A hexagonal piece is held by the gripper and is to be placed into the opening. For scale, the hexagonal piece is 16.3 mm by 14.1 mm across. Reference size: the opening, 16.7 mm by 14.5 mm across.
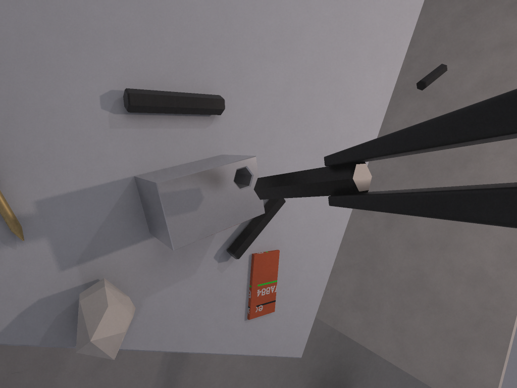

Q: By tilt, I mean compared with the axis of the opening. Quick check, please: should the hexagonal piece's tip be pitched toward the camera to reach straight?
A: Yes
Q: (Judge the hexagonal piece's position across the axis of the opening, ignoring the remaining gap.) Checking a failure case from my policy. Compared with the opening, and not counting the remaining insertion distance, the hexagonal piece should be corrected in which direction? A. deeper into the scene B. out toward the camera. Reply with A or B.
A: A
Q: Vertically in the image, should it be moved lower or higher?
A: Higher
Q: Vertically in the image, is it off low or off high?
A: Low
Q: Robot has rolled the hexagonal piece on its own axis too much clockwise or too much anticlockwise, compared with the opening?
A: clockwise
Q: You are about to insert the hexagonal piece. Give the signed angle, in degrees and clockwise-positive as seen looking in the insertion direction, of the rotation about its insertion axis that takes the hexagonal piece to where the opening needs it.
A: -11°
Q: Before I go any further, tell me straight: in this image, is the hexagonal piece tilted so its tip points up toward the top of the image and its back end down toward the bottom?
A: No
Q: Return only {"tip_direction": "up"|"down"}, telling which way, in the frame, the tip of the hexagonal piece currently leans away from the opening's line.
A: {"tip_direction": "down"}
